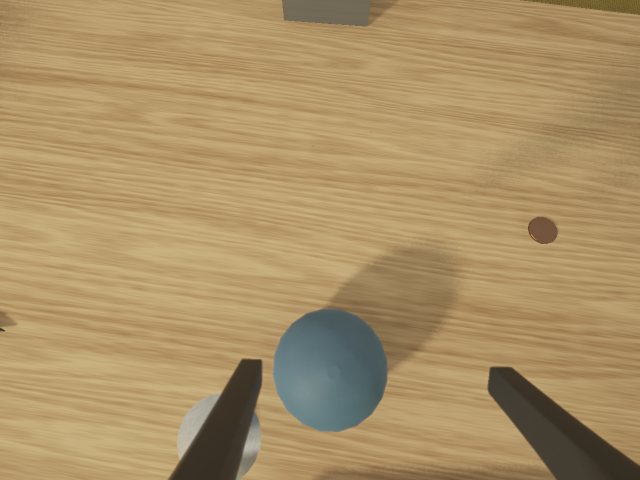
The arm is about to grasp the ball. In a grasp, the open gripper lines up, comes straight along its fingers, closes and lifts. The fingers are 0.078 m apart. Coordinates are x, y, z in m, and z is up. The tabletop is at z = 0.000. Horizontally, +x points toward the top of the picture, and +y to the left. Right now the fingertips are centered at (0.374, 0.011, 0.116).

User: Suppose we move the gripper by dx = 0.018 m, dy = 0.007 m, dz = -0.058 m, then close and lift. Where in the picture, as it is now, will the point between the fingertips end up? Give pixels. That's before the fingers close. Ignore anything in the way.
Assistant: (341, 325)

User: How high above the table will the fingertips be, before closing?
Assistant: 0.058 m

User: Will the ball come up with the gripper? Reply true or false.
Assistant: false

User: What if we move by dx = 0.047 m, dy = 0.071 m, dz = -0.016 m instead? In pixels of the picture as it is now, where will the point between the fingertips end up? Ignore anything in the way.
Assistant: (198, 251)

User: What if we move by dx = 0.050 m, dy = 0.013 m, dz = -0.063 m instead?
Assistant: (328, 268)

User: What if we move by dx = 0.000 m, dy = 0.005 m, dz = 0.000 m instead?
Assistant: (360, 374)

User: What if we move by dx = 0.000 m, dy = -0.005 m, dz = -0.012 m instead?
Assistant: (382, 371)

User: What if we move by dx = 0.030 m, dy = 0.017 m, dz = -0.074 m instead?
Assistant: (321, 305)

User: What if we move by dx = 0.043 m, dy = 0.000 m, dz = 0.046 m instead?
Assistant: (401, 208)

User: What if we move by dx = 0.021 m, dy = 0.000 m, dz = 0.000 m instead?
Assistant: (373, 312)
